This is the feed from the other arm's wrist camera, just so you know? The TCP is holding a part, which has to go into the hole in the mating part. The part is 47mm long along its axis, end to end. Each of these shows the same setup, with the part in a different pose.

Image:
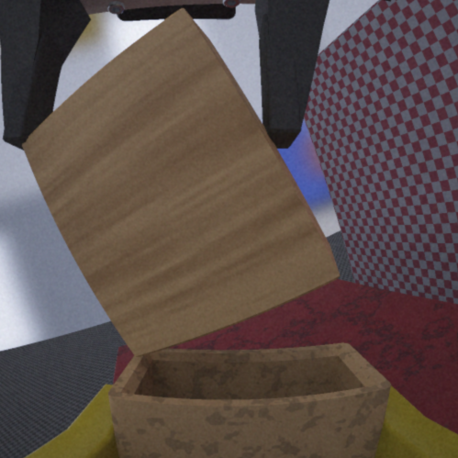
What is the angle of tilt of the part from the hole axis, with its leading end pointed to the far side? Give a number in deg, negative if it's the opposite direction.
7
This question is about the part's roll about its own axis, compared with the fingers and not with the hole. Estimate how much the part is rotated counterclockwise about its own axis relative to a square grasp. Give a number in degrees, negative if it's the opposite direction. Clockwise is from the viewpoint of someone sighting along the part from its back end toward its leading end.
-15
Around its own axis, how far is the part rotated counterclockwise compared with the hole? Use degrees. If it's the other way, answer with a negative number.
-16
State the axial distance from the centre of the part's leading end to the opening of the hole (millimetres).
13.3 mm

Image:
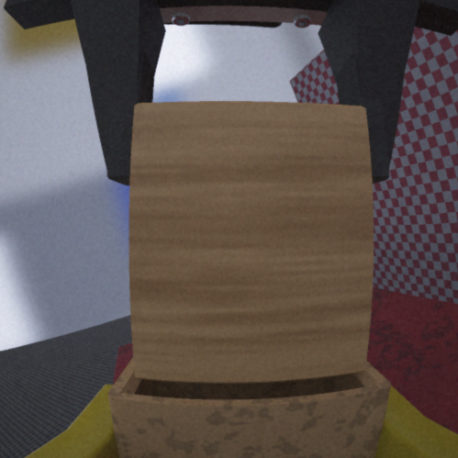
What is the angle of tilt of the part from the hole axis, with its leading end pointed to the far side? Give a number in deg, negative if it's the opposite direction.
0
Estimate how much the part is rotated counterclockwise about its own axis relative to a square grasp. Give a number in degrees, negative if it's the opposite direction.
0
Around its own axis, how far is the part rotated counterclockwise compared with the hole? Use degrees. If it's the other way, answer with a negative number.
0
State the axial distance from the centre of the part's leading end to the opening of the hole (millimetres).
1.7 mm

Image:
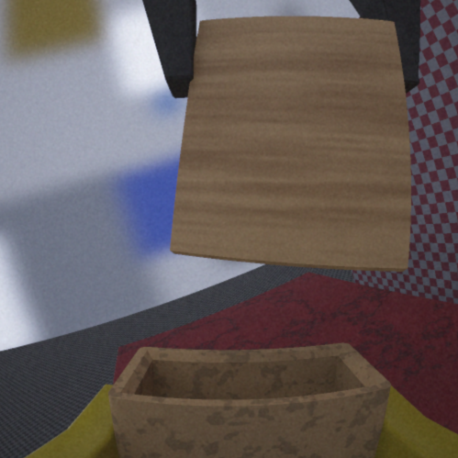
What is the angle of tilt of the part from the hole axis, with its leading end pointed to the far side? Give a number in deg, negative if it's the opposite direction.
-3
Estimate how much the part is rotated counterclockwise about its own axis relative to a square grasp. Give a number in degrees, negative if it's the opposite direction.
-13
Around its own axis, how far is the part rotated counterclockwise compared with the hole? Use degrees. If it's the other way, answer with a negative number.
-13
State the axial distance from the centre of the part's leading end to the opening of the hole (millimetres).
21.5 mm

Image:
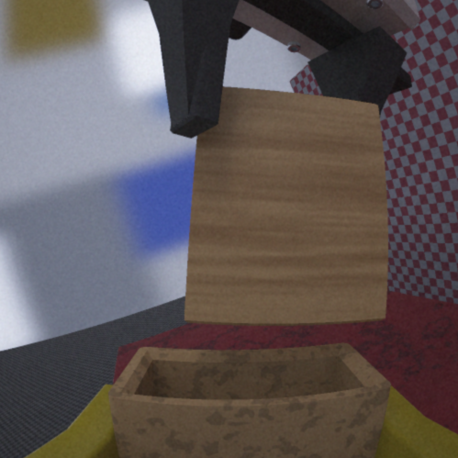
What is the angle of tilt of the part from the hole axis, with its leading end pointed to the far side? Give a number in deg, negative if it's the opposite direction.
-7
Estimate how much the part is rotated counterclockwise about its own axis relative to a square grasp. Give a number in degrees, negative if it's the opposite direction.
-30
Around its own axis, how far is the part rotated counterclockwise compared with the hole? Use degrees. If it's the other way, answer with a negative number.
2
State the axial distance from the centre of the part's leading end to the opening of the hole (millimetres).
8.6 mm
